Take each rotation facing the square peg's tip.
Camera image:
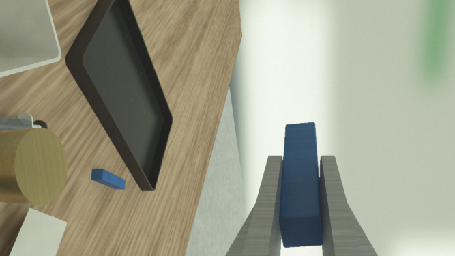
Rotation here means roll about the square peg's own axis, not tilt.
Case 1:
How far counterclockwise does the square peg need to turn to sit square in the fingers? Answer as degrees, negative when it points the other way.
+5
